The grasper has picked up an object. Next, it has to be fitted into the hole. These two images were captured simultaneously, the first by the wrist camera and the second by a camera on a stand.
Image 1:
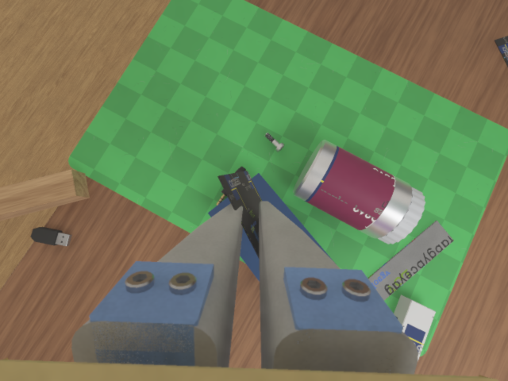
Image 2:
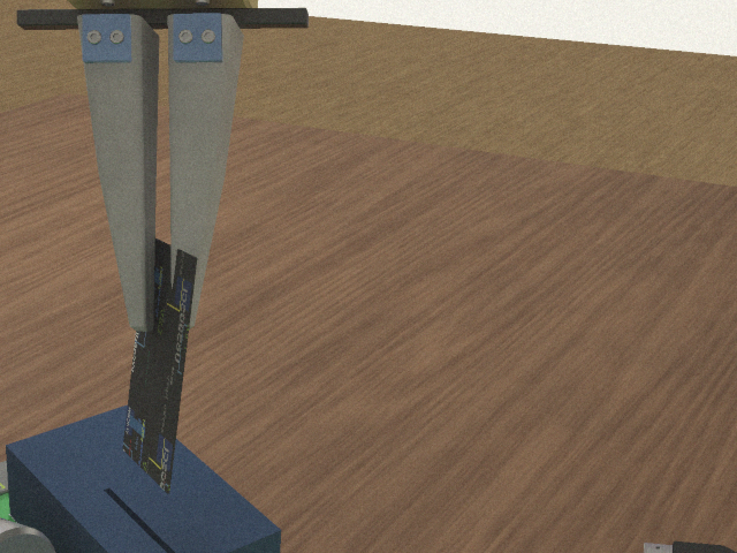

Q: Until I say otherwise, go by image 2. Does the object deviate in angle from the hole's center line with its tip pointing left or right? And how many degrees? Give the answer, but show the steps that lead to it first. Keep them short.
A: Tip at x=144, y=471
50 mm back along its center line: x=159, y=341
If it were straight, that would be at x=143, y=355
The difference has a component of 16.4 px right
At about 2.77 px/mm, that's 16.4 / 2.77 = 5.9 mm
Its tail end leans asin(5.9 / 50) = 7° that way, so its tip points left
So: Left, 7 degrees
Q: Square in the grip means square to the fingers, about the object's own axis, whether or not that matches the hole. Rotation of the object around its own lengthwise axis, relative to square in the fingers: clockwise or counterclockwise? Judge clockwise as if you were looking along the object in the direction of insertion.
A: Counterclockwise
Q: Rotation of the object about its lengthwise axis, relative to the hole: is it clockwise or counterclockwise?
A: Clockwise
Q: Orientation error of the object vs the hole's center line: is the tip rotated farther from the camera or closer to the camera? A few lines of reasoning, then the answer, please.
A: If it were straight, the object would be seen about 55° from end-on
It's seen about 73° from end-on
Its tail end leans 73 - 55 = 18° farther from the camera, so its tip points closer to the camera
So: Closer
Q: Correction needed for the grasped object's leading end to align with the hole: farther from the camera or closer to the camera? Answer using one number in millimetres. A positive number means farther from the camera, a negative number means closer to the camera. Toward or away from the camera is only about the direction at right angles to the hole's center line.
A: 6.0
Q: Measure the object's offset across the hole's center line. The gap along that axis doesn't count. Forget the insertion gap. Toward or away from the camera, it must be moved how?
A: Away from the camera
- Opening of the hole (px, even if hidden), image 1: x=264, y=211
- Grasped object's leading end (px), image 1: x=261, y=200
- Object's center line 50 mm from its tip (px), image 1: x=253, y=211
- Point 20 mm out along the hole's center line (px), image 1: x=264, y=208
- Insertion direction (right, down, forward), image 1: [0.07, 0.22, 0.97]
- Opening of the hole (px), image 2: x=142, y=524
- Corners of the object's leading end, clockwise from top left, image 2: x=123, y=451, x=125, y=451, x=168, y=492, x=165, y=492
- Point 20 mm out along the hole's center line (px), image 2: x=141, y=481
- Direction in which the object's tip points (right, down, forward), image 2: [-0.13, 0.98, 0.14]
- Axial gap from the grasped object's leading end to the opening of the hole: 29.1 mm
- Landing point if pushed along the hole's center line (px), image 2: x=145, y=533
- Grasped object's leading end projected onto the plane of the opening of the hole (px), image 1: x=262, y=205
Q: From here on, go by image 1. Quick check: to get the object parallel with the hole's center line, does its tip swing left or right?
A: Left
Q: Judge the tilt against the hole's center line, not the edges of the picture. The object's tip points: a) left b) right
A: b
